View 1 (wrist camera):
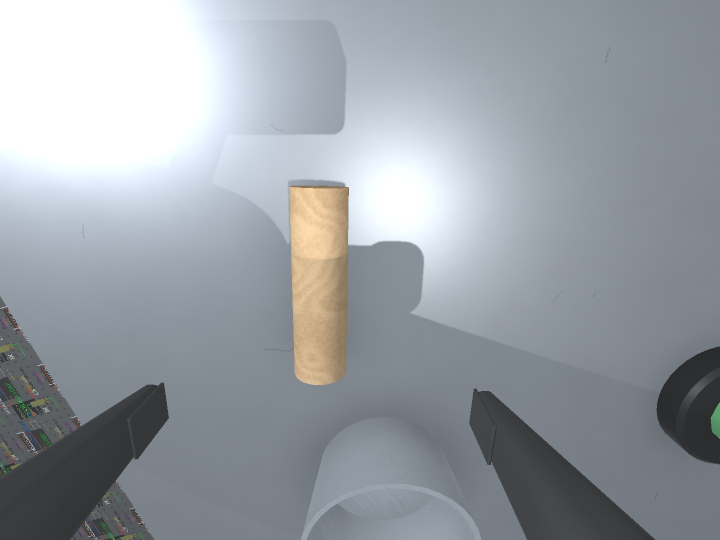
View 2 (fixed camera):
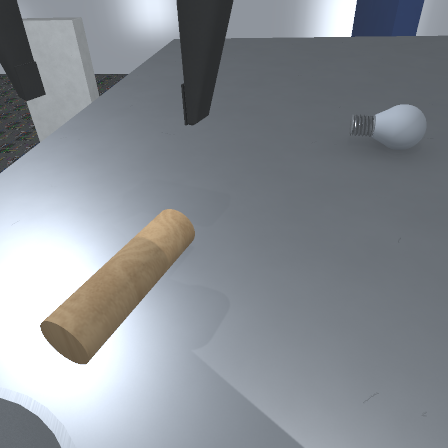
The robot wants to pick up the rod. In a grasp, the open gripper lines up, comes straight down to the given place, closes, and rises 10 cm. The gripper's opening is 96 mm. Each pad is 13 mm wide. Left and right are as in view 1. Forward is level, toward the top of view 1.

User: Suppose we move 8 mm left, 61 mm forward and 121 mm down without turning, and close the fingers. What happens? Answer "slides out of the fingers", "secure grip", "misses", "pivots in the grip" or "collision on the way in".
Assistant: secure grip

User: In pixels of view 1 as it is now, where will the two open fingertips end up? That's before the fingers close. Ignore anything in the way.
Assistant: [243, 184] and [404, 188]
